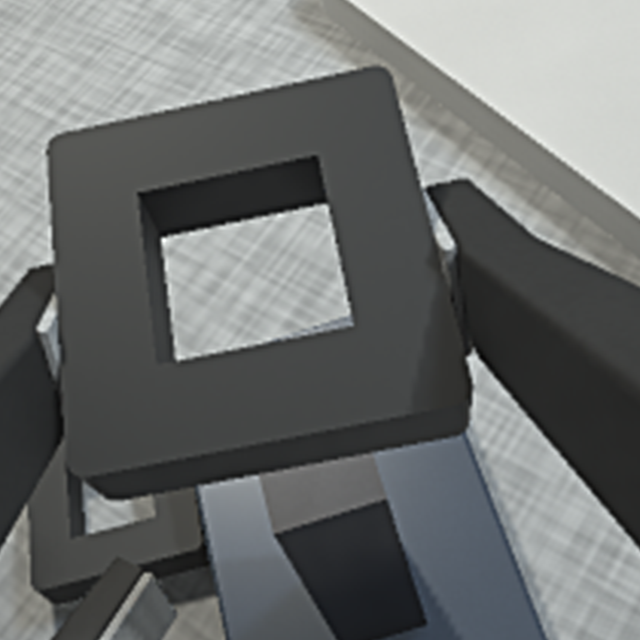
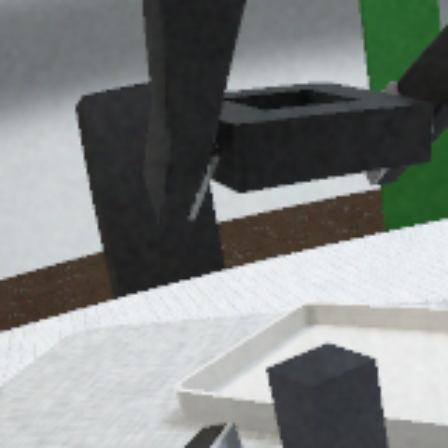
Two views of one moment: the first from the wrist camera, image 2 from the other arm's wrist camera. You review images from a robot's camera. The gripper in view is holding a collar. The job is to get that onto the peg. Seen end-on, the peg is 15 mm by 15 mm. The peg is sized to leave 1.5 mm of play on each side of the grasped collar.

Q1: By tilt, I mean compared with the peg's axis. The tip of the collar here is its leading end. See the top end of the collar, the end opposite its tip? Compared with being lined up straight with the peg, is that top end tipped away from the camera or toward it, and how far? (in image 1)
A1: Toward the camera, 10 degrees.

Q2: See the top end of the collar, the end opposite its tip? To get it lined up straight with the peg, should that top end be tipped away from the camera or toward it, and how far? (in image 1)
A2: Away from the camera, 10 degrees.

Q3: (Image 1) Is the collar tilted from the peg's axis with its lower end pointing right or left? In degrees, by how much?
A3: 0 deg

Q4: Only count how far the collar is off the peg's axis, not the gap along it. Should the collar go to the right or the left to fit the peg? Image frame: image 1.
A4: It should go to the left.

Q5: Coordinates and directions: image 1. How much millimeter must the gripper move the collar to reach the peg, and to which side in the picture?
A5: 1.3 mm to the left

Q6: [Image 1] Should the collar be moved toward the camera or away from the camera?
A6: toward the camera

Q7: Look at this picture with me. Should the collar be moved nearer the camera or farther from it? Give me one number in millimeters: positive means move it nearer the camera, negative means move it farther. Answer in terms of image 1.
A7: +1.0 mm

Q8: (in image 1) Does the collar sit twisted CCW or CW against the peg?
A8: It sits twisted 6° CW.

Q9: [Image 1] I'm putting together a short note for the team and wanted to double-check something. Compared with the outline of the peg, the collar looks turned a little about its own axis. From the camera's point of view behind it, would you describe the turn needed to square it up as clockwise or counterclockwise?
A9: Counterclockwise
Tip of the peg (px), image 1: (314, 462)
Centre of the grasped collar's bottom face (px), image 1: (256, 297)
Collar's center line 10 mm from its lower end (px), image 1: (240, 256)
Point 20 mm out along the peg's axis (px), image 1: (284, 392)
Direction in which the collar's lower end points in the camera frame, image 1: [0.15, 0.46, 0.88]
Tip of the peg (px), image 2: (320, 363)
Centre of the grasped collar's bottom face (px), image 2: (290, 156)
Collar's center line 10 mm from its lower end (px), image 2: (289, 99)
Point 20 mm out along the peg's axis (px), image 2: (303, 259)
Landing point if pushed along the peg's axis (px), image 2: (321, 359)
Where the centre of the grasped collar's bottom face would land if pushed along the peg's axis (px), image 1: (321, 451)

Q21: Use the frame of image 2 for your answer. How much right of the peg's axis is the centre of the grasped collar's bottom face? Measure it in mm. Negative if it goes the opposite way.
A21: +0.4
